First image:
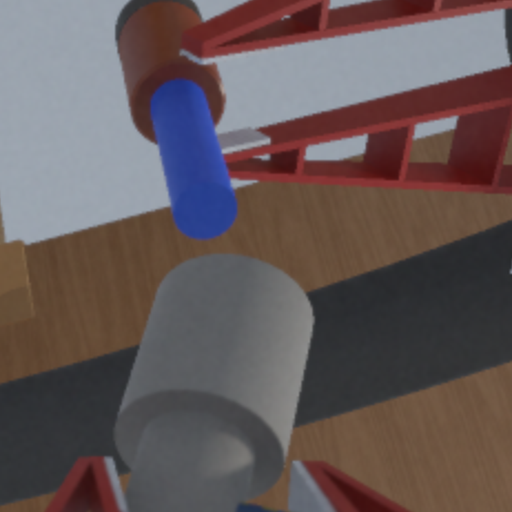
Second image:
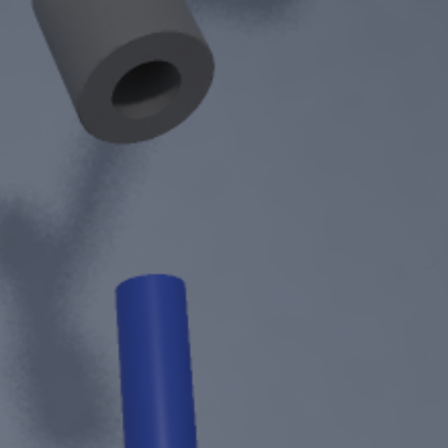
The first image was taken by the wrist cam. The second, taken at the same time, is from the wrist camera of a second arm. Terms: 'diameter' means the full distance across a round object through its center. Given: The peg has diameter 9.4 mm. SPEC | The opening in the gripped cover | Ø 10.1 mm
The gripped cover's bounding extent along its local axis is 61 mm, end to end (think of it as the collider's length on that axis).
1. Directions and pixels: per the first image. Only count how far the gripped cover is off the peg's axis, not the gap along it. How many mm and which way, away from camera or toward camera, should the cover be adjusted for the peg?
1.3 mm away from the camera.

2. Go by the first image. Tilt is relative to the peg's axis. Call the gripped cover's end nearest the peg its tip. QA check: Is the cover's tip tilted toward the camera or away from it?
The tip is tilted 7° toward the camera.

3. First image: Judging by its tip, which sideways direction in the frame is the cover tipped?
Right

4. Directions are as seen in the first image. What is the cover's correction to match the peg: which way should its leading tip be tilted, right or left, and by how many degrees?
Left, 20 degrees
